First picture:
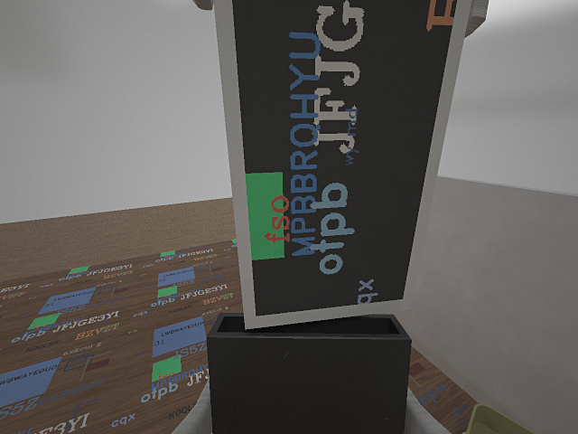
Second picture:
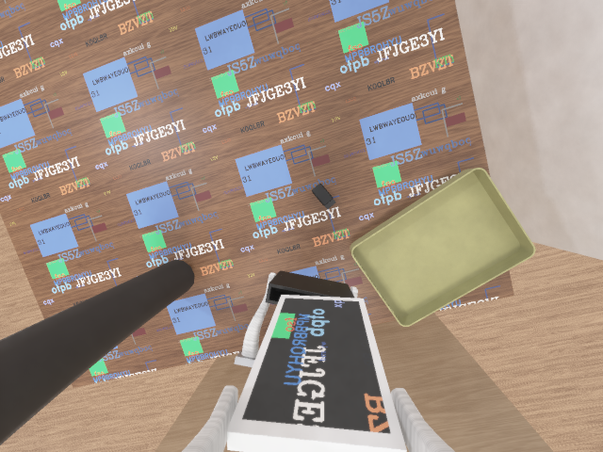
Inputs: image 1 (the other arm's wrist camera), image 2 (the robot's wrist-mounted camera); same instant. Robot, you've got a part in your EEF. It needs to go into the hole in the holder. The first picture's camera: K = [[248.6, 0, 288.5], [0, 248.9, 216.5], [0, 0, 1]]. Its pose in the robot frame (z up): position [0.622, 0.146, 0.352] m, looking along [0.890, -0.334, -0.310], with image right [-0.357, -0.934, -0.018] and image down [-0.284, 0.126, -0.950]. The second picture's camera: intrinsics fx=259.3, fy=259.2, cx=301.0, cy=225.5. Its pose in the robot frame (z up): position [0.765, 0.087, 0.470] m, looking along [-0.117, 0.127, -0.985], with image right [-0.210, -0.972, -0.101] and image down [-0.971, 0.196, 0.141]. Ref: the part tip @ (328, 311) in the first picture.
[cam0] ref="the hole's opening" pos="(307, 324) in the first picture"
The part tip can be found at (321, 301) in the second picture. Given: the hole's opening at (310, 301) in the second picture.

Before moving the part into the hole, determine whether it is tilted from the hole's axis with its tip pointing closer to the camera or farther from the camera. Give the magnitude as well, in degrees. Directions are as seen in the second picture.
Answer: closer, 11°

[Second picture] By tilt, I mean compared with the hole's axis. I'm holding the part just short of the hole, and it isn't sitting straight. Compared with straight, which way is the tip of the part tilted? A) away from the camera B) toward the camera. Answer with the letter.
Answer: B

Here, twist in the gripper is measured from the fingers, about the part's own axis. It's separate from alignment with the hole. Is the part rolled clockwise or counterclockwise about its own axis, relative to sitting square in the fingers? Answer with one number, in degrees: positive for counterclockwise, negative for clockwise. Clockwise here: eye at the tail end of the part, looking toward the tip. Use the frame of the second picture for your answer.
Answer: +1

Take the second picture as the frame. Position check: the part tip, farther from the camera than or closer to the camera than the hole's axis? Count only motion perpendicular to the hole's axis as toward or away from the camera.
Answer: closer

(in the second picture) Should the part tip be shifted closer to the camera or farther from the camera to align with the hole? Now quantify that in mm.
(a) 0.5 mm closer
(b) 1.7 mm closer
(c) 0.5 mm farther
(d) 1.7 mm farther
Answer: d

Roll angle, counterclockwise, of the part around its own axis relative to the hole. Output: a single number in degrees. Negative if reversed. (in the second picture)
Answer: +10

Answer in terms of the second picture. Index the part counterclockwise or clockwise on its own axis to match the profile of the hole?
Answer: clockwise

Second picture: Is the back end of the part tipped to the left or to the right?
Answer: left

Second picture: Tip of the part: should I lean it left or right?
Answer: Left.

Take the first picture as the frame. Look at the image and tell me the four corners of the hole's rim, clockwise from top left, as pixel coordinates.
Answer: (224, 315), (389, 317), (400, 333), (216, 331)

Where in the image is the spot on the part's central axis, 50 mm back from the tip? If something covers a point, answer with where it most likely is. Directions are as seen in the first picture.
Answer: (335, 171)

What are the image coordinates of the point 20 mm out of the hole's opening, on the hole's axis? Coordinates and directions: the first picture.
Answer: (307, 269)

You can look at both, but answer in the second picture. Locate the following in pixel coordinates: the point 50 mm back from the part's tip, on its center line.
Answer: (319, 345)

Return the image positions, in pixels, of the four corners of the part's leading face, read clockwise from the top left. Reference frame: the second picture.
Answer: (281, 294), (363, 298), (362, 308), (281, 304)

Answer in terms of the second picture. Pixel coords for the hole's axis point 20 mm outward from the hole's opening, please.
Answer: (309, 310)

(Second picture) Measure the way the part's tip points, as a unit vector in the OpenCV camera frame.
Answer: [0.10, -0.19, 0.98]

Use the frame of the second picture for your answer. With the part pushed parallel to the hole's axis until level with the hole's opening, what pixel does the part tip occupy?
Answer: (321, 300)

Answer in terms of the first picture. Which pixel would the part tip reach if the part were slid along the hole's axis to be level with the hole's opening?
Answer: (328, 319)
